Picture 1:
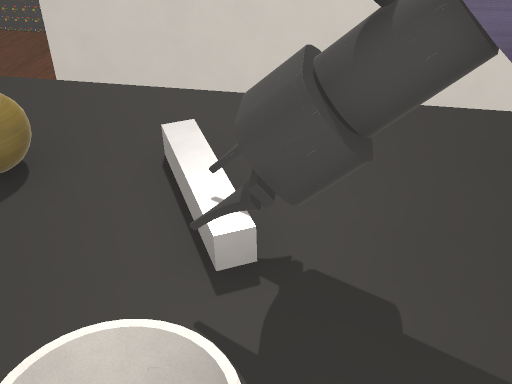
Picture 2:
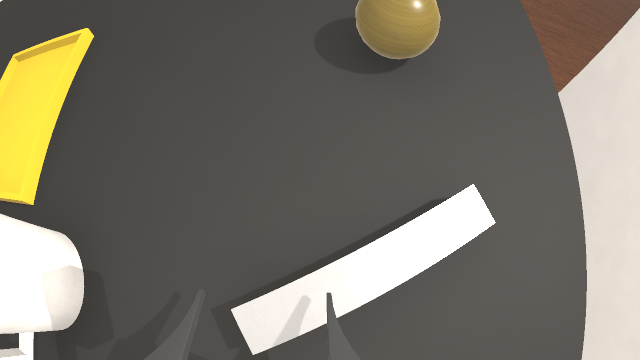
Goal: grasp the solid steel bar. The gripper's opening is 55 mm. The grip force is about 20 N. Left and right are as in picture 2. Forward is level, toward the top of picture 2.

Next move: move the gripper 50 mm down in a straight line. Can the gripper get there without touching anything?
No.
